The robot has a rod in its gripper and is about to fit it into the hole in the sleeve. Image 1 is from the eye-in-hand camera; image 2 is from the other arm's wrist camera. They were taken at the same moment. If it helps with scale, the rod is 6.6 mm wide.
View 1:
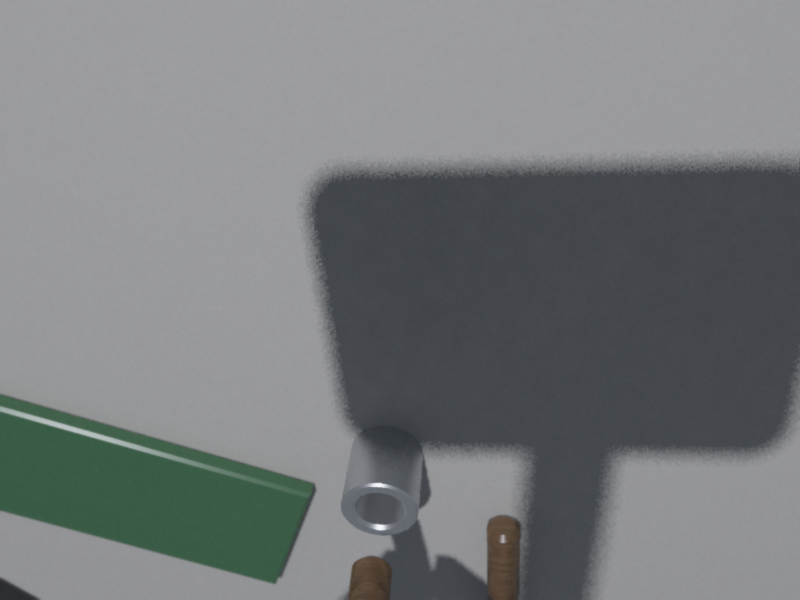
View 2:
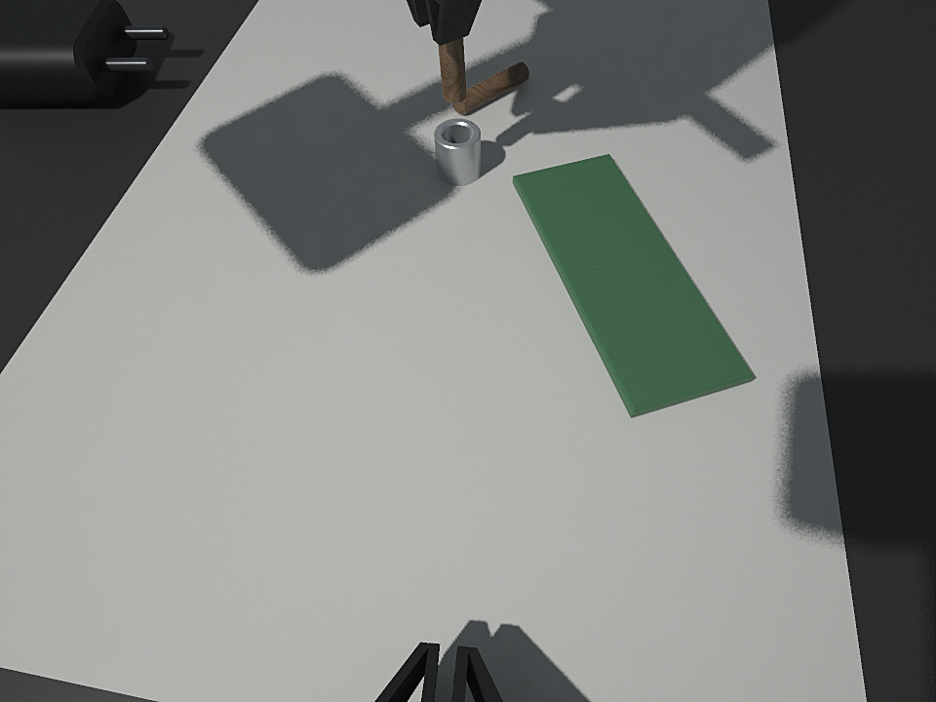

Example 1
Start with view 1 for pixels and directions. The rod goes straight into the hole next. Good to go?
Yes. It's lined up and straight, so guide it straight in.
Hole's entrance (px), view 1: (379, 511)
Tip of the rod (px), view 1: (372, 564)
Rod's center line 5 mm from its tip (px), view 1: (369, 591)
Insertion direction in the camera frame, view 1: [0.09, -0.57, 0.81]
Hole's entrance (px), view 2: (457, 132)
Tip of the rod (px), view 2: (455, 99)
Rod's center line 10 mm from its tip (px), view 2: (452, 64)
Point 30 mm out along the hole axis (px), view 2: (452, 30)
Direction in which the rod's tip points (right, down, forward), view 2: [0.03, 0.54, 0.84]
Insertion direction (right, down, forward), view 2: [0.01, 0.53, 0.85]
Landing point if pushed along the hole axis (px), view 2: (456, 132)
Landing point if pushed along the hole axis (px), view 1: (379, 511)
